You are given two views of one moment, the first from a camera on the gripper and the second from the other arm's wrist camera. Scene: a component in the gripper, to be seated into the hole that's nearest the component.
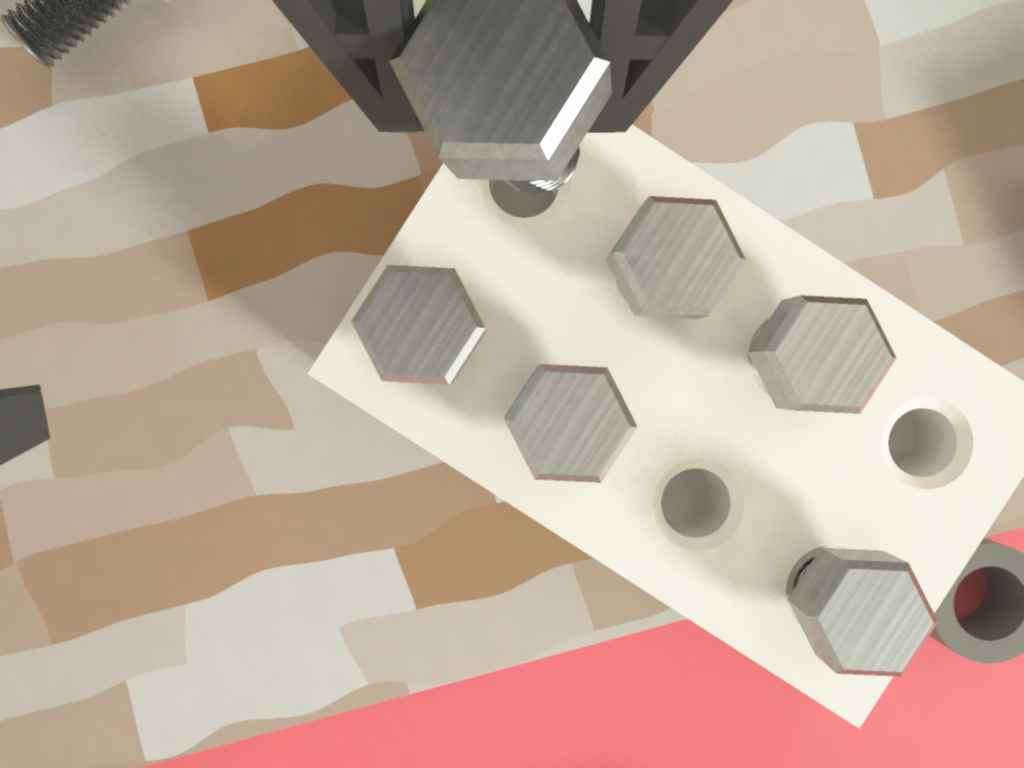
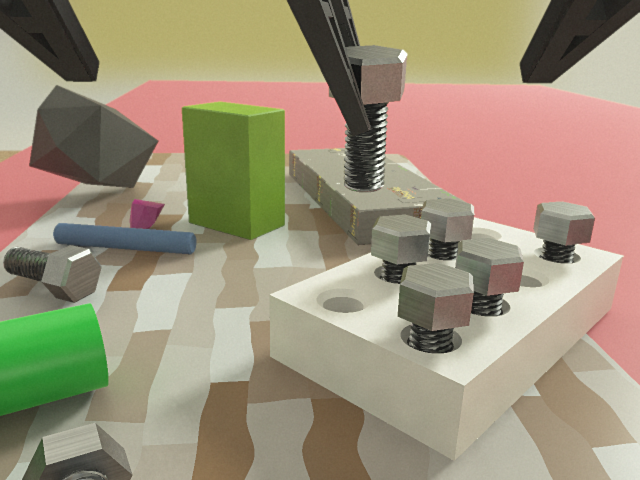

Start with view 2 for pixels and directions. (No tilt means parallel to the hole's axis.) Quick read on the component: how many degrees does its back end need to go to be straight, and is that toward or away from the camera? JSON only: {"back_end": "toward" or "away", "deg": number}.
{"back_end": "away", "deg": 8}

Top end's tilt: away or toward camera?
toward

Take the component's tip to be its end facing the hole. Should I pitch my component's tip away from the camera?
No.

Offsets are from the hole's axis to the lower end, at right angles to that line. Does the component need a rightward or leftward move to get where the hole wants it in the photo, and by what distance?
Leftward, 4.5 mm
